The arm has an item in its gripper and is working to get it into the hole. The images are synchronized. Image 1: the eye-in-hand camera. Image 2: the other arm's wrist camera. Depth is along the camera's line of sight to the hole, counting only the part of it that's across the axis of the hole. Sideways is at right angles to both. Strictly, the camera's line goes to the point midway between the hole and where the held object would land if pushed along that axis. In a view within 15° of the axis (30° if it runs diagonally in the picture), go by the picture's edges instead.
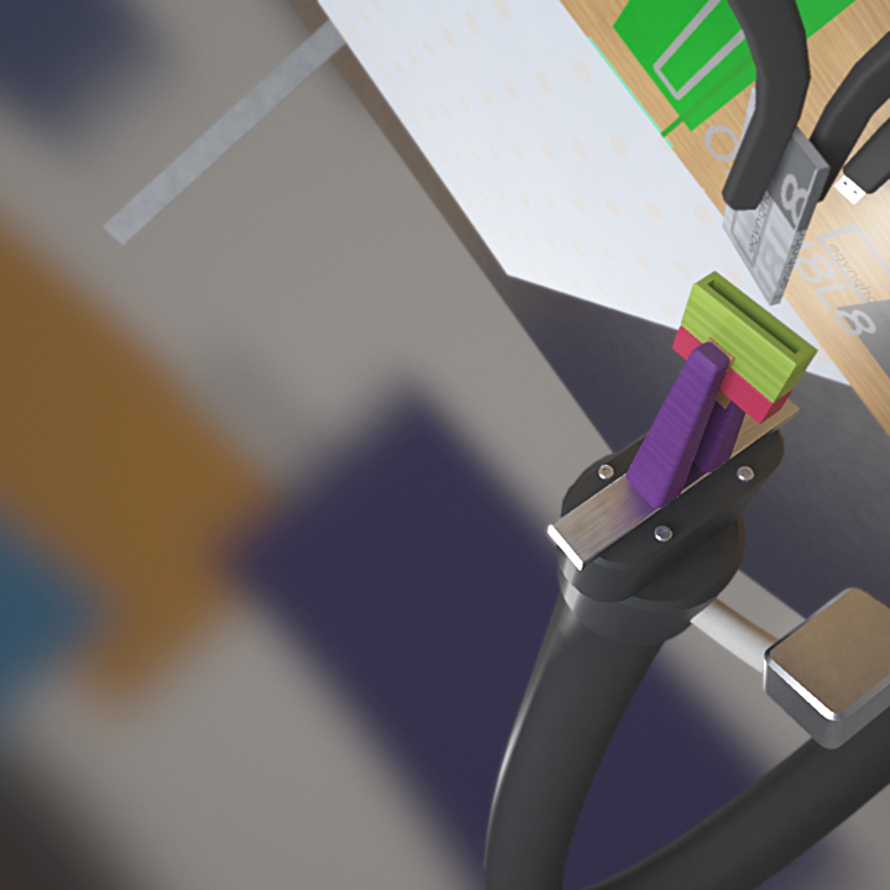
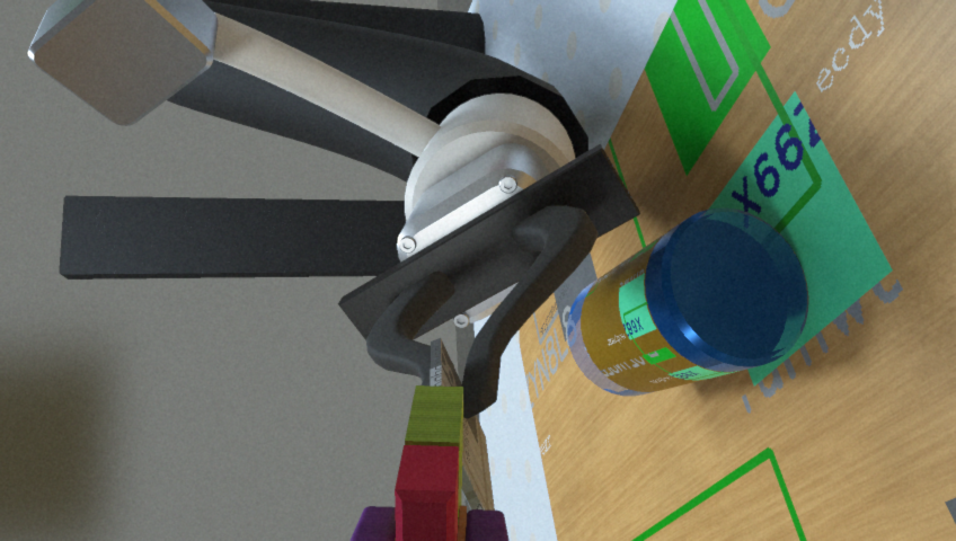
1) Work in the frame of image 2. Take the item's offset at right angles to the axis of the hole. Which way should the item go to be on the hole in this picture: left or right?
left
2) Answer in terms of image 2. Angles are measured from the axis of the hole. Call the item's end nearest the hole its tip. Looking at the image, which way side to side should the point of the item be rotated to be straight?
Left
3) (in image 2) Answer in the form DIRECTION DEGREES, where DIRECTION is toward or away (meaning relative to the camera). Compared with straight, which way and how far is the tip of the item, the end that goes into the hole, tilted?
toward 3
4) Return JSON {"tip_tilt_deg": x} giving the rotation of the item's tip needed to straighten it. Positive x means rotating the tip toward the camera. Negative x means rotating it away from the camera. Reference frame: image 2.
{"tip_tilt_deg": -3}
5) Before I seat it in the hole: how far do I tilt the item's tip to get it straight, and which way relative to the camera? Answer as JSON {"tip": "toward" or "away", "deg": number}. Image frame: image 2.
{"tip": "away", "deg": 3}
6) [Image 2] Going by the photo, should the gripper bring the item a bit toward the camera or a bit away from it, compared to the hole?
A bit toward the camera, 7.0 mm.
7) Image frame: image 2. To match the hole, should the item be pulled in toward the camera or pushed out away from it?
Pulled in
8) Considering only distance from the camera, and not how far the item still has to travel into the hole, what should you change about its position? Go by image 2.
Move it closer to the camera
